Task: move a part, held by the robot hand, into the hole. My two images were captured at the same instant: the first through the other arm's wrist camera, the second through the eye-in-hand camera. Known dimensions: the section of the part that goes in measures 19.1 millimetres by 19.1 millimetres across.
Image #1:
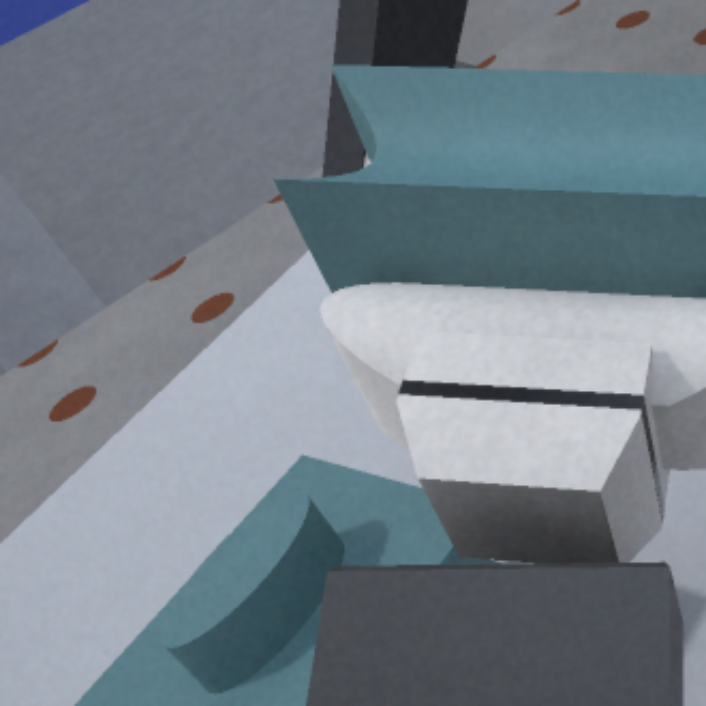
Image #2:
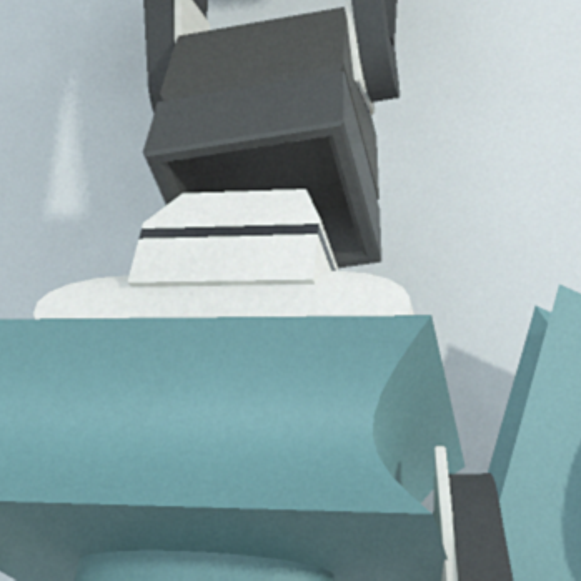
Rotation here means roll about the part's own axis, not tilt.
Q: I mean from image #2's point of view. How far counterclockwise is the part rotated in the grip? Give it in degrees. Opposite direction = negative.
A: 7
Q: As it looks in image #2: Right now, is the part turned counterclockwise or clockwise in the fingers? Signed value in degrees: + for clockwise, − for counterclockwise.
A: -7
